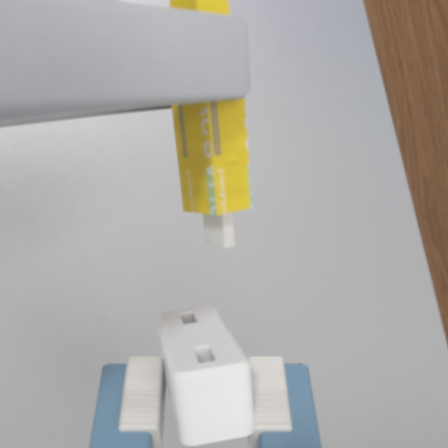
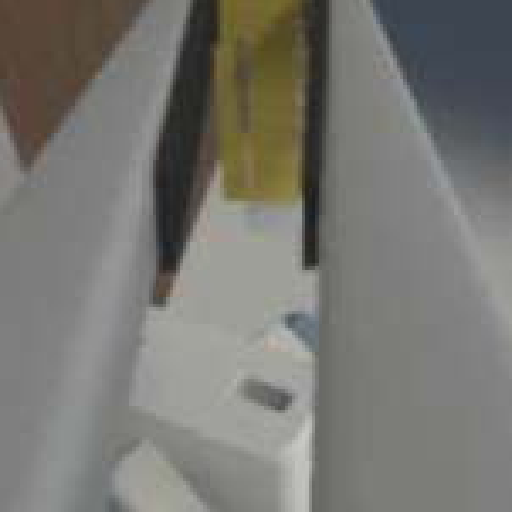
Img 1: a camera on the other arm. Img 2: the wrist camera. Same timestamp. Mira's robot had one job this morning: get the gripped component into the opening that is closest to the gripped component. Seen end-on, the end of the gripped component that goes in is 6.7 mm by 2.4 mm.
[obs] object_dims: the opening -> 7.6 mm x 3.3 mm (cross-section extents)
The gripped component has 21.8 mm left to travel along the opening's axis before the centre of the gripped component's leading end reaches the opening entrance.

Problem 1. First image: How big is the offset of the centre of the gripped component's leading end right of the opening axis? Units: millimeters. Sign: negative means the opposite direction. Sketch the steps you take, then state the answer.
Leading end at [220, 245], opening at [204, 353]
Gap along the axis ≈ 21.8 mm
Pushed straight in, it lands at [228, 348]
Its miss has a component of 24.4 px right
Scale that way ≈ 4.83 px/mm
Offset = 24.4 / 4.83 = 5.1 mm
Answer: 5.1
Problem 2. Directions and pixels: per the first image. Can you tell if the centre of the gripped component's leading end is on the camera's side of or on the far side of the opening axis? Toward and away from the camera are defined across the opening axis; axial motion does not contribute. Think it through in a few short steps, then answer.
The first image: leading end at [220, 245], opening at [204, 353]
The second image: leading end at [274, 225], opening at [262, 392]
Let g be the gap along the axis, d the offset away from the first image's camera, and s the offset to the right in the first image
s ≈ 5.1 mm
In the first image it looks 20.4 mm out along the axis: 0.91 g + 0.41 d - 0.01 s = 20.4
In the second image it looks 2.1 mm across the axis (right is positive): -0.78 d + 0.62 s = 2.1
Solving: g = 21.9 mm, d = 1.4 mm
Answer: Far side
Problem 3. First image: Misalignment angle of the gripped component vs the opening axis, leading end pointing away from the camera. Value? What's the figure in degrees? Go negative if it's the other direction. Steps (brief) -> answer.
If it were straight, the gripped component would be seen about 77° from end-on
It's seen about 78° from end-on
Its back end leans 78 - 77 = 1° away from the camera, so its leading end points towards the camera
Answer: -1
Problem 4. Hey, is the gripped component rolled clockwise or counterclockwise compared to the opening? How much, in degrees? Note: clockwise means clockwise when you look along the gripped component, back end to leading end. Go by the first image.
24 deg counterclockwise
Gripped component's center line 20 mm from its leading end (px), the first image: [210, 134]
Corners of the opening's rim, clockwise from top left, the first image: [193, 347], [208, 345], [215, 359], [199, 362]
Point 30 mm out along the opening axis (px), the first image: [189, 205]
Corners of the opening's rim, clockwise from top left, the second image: [242, 373], [295, 392], [283, 411], [230, 391]
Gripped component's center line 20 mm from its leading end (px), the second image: [268, 87]
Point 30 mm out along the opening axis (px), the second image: [257, 196]
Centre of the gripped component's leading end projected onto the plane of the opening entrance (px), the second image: [277, 361]
